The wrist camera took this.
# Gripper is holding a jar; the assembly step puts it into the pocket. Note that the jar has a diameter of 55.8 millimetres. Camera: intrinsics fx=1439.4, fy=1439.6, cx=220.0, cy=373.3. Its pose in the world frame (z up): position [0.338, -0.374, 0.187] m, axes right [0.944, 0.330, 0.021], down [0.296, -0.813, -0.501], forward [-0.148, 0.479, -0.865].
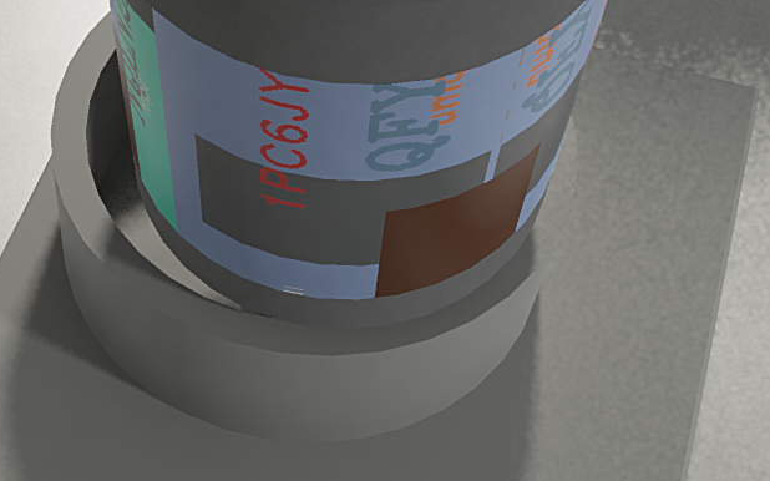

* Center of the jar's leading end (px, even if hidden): (340, 153)
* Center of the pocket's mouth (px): (314, 129)
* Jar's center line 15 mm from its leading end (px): (345, 85)
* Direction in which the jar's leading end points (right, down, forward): [0.03, 0.43, 0.90]
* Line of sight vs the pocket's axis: 40°
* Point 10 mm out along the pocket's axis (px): (320, 81)
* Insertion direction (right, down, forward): [-0.02, 0.50, 0.87]
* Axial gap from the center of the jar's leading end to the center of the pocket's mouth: 3.8 mm
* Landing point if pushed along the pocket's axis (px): (337, 170)
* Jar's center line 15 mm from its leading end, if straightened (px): (351, 78)
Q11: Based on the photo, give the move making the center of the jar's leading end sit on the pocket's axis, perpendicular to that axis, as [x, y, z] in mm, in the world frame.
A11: [-5.2, 5.8, 0.0]
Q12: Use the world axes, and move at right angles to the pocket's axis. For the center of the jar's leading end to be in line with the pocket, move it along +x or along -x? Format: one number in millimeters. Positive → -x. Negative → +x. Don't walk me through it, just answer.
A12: 5.2
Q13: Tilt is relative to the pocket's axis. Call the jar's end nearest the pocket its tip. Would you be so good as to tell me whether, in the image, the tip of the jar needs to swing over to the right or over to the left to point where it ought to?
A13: It needs to swing 2° over to the left.
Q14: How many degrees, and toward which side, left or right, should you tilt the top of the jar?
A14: 2 degrees, right
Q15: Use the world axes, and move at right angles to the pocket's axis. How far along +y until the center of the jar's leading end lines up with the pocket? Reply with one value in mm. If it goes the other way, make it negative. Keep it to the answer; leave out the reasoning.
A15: 5.8
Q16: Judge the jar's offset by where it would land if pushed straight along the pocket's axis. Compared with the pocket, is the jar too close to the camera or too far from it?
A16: Too close
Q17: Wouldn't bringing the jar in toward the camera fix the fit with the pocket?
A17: No
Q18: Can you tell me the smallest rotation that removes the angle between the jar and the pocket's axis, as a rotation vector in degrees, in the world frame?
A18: [-5, 1, 0]
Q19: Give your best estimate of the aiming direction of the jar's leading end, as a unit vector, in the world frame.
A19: [0.02, 0.09, -1.00]
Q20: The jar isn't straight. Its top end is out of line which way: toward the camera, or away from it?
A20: toward
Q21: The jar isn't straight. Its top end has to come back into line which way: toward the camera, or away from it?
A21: away
